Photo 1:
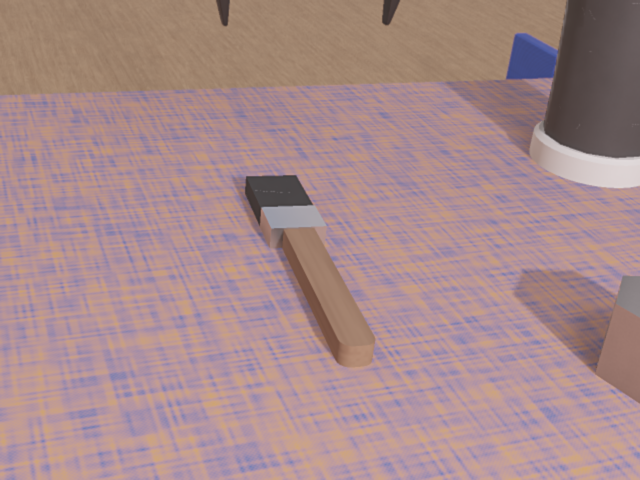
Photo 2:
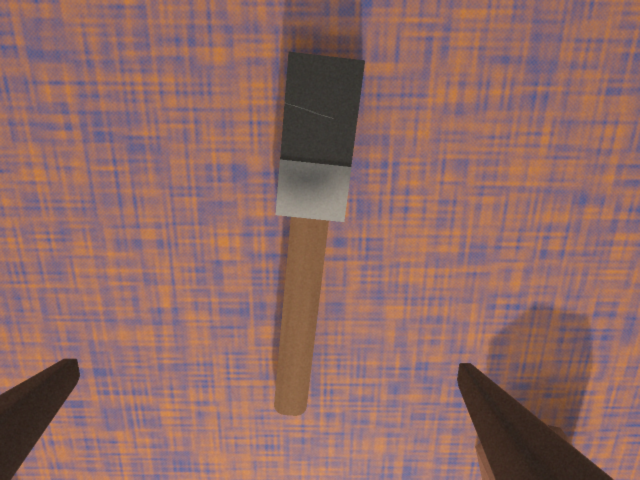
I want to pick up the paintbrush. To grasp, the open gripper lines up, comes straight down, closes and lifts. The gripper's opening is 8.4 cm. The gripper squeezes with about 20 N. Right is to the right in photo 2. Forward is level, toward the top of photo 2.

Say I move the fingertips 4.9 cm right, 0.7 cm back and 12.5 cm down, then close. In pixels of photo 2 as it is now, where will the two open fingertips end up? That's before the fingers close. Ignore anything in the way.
(309, 228) and (479, 230)

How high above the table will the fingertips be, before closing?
0.4 cm

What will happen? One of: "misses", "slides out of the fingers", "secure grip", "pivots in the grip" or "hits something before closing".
hits something before closing

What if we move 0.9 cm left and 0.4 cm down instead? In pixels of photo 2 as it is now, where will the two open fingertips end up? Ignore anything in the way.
(49, 357) and (415, 361)

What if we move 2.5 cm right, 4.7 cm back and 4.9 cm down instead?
(239, 397) and (472, 399)

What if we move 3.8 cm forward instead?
(43, 197) and (478, 203)

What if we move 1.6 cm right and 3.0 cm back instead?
(165, 474) and (509, 477)
